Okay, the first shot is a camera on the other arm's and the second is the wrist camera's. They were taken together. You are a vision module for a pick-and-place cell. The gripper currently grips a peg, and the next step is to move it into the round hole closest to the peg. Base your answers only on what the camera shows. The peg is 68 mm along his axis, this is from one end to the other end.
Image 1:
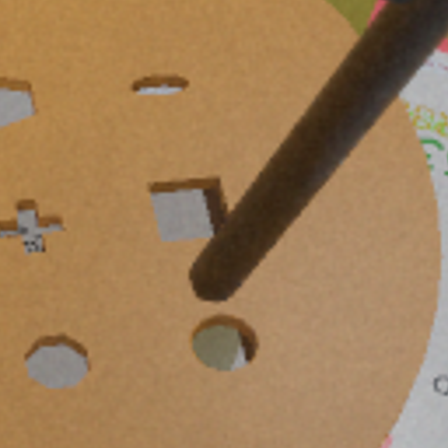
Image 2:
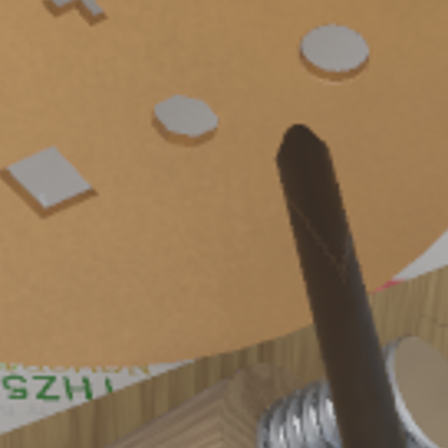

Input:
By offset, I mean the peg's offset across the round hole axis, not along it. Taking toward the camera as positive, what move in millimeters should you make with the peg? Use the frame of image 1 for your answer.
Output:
-1 mm
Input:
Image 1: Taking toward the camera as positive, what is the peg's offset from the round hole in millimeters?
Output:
1 mm
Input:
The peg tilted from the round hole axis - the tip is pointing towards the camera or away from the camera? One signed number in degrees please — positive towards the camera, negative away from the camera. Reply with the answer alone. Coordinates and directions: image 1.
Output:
-10
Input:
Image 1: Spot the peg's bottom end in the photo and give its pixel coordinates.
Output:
[204, 290]
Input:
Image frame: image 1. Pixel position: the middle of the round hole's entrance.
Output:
[224, 342]
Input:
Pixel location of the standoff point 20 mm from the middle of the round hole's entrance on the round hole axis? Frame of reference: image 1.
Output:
[256, 200]
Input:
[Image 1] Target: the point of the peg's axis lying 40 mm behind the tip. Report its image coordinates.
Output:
[392, 49]
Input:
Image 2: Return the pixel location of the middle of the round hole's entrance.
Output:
[334, 55]
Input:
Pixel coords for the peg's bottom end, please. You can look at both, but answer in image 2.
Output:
[296, 132]
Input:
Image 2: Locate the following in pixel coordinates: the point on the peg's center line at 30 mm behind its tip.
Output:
[371, 432]
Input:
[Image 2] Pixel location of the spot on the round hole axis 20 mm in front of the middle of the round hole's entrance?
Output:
[316, 210]
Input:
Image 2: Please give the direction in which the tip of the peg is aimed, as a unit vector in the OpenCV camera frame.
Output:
[-0.21, -0.77, 0.61]
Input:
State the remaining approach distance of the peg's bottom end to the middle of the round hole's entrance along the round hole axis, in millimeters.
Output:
9 mm
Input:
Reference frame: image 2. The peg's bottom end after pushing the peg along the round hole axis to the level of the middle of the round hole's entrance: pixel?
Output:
[305, 69]
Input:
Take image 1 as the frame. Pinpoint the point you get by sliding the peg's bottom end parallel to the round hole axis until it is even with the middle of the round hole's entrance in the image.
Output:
[192, 347]
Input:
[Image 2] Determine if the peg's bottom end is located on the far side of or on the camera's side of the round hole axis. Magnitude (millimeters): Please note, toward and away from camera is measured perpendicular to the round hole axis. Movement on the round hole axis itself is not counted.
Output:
Far side, 2 mm
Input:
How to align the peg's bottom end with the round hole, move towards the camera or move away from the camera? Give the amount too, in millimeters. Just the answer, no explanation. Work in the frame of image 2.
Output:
Towards, 2 mm
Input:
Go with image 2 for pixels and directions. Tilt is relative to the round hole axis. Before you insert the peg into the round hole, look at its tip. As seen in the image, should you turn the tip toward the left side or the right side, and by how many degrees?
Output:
The right side, 16 degrees
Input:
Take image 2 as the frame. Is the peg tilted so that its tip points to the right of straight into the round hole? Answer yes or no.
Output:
no
